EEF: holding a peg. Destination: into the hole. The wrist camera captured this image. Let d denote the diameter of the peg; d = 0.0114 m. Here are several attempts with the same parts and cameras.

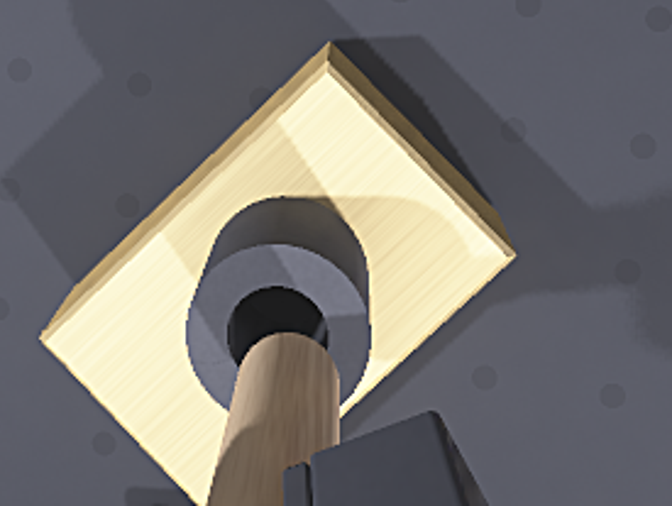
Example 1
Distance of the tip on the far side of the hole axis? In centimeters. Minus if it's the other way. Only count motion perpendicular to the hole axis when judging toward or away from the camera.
0.32
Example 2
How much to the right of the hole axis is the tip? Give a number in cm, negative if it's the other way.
0.20

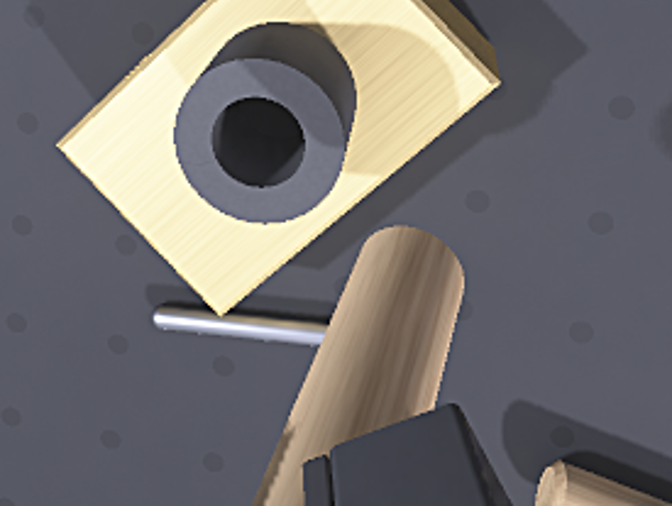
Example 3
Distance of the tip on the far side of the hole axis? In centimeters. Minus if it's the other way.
0.27
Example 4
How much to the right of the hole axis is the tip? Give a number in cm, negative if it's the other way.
2.08

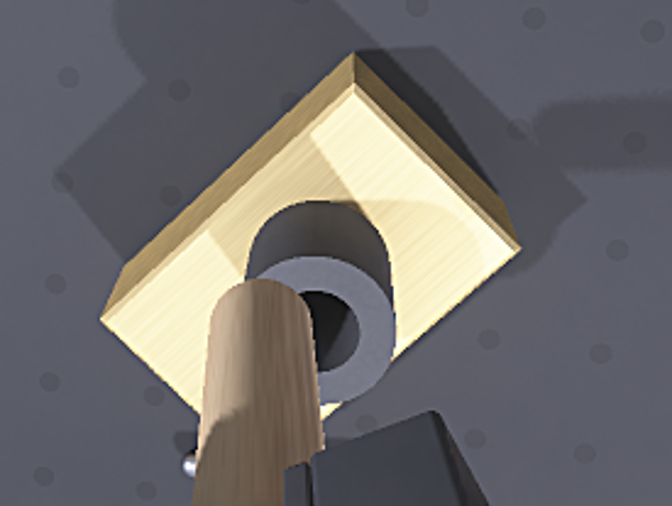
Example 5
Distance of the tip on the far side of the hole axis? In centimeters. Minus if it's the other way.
-1.23
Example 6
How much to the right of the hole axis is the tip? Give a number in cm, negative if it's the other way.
-0.69

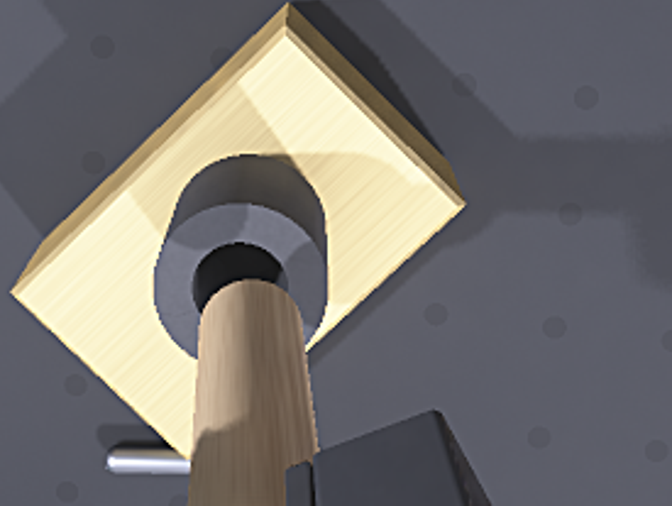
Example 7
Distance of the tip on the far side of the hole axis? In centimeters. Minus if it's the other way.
-0.09
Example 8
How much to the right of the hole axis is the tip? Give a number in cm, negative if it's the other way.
0.17

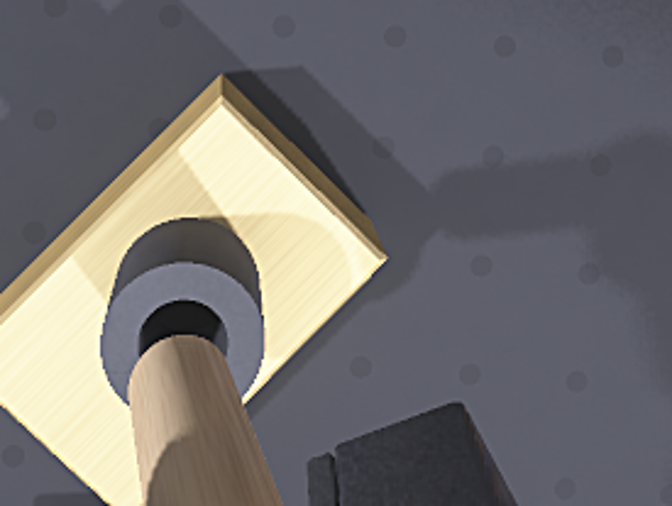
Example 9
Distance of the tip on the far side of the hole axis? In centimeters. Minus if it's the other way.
-0.45
